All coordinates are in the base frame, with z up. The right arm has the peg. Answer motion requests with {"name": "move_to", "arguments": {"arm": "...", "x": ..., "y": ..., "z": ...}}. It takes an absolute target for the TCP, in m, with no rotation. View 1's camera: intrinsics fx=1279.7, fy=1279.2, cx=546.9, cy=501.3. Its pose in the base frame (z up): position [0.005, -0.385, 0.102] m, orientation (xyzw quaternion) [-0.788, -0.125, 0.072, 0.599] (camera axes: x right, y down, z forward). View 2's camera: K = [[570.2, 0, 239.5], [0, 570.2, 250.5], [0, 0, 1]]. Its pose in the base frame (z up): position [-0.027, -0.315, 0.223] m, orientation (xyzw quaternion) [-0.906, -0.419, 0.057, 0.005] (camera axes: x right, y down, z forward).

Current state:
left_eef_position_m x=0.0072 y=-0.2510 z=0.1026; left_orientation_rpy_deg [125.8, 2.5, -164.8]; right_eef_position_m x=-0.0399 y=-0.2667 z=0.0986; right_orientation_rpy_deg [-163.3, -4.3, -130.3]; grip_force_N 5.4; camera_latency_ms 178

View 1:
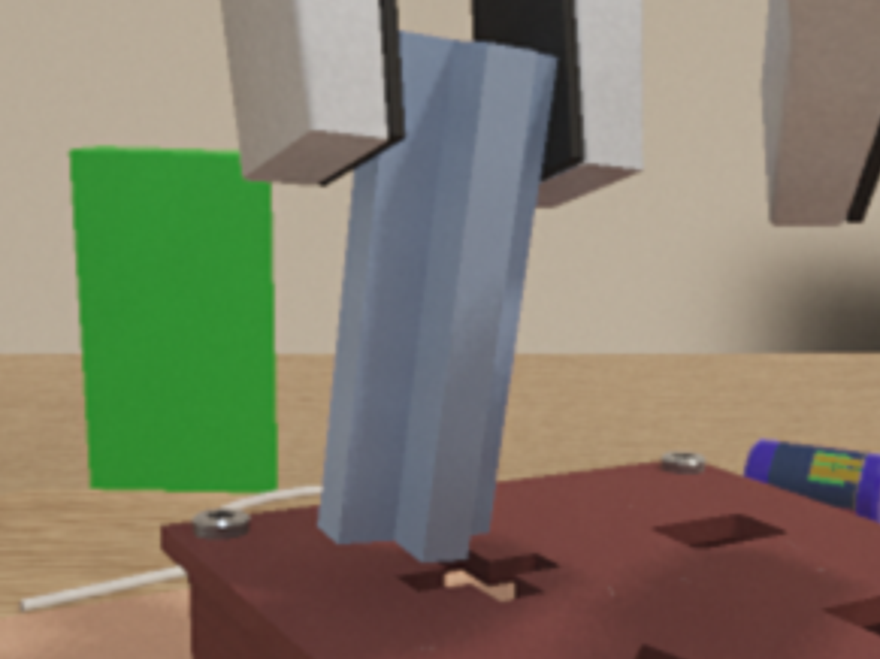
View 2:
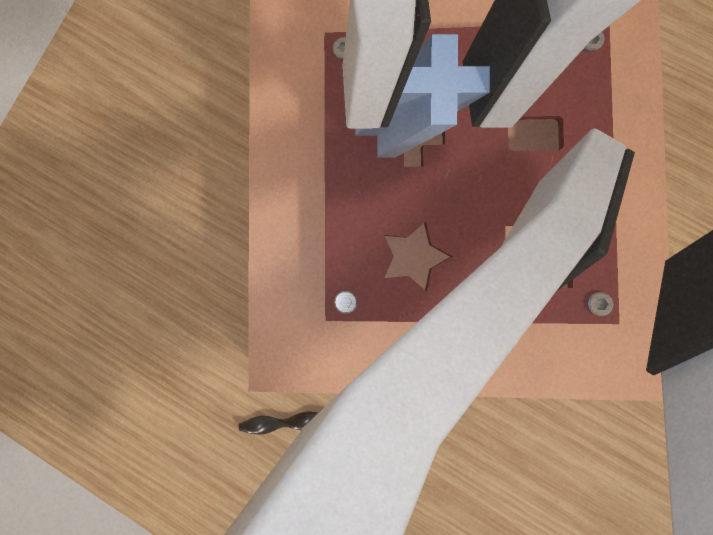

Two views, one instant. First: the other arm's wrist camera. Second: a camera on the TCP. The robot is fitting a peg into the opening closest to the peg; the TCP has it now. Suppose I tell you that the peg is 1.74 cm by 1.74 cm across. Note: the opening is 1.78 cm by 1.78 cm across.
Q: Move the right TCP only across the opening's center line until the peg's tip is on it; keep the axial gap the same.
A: {"name": "move_to", "arguments": {"arm": "right", "x": -0.0333, "y": -0.2614, "z": 0.0986}}

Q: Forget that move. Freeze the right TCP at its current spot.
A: {"name": "move_to", "arguments": {"arm": "right", "x": -0.0399, "y": -0.2667, "z": 0.0986}}

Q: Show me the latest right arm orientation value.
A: [-163.3, -4.3, -130.3]
